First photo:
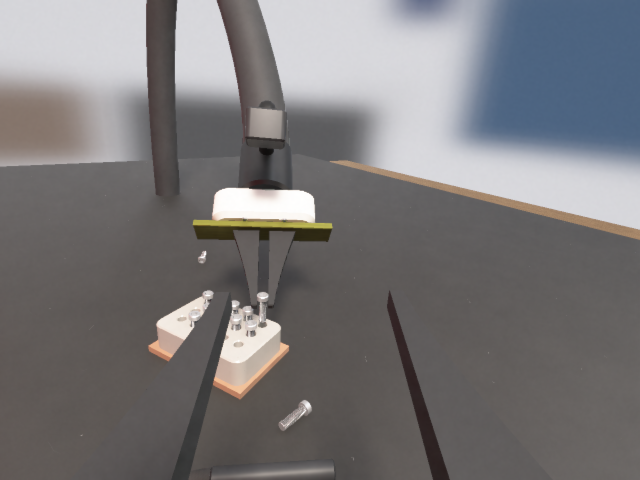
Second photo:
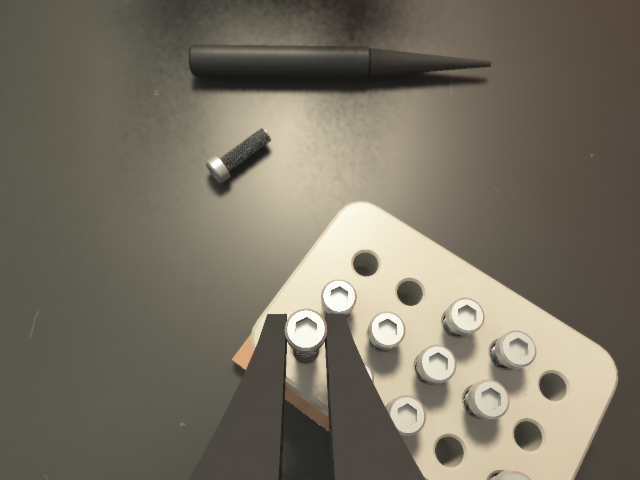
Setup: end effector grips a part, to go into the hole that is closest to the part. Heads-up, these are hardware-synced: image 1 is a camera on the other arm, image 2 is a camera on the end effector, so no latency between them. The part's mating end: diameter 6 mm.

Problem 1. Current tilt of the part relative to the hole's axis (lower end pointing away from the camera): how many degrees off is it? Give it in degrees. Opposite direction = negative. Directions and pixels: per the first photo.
0
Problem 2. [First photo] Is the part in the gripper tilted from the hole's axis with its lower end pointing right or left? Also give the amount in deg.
0°
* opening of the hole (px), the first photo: (262, 324)
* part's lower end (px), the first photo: (262, 320)
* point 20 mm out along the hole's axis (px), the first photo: (262, 303)
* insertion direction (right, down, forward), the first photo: [-0.07, 0.93, 0.36]
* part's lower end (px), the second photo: (306, 346)
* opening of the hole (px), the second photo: (305, 349)
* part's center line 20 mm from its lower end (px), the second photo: (306, 332)
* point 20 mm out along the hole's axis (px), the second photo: (305, 336)
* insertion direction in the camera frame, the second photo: [-0.02, 0.35, 0.93]
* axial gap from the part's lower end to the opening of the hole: 4.1 mm
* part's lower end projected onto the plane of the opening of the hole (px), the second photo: (306, 349)
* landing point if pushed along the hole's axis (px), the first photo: (262, 324)
